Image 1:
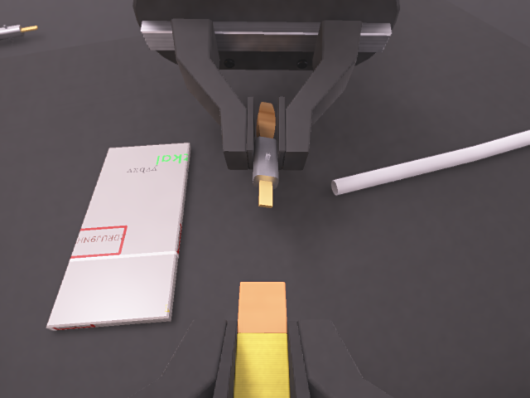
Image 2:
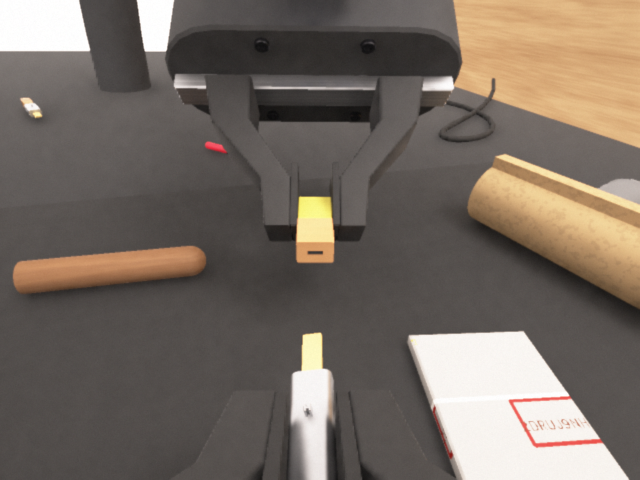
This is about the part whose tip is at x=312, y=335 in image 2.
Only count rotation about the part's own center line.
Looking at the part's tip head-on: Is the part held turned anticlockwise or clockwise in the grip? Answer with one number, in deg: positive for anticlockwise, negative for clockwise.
-10
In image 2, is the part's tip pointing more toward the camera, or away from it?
away
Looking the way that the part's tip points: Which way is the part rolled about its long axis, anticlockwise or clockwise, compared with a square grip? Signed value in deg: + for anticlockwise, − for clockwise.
10
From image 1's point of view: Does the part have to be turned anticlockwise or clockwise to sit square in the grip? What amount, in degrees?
10 degrees anticlockwise
